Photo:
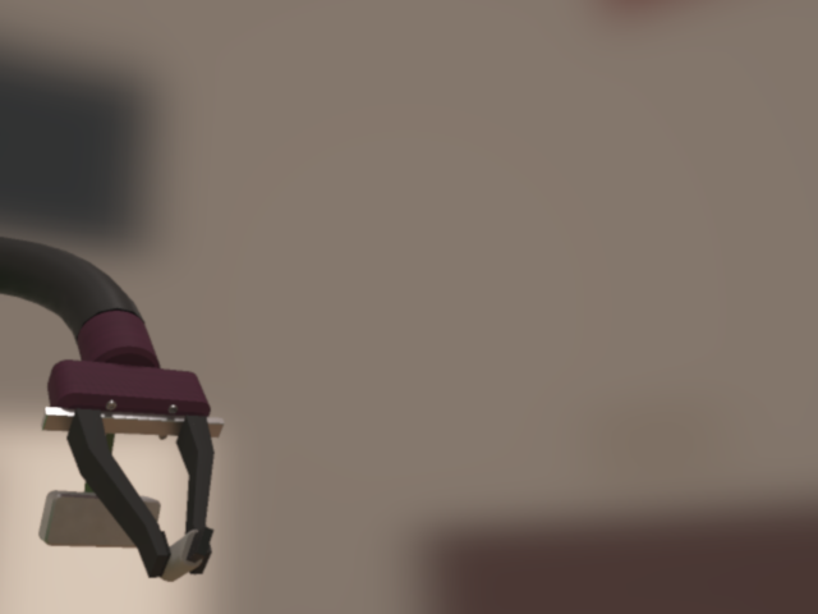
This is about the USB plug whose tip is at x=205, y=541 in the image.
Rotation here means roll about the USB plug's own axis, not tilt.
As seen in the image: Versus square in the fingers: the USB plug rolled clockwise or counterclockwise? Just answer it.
Clockwise

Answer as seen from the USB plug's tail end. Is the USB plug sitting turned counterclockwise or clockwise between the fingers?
Counterclockwise

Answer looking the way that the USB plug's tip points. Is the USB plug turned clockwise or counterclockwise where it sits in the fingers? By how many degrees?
Counterclockwise, 22 degrees
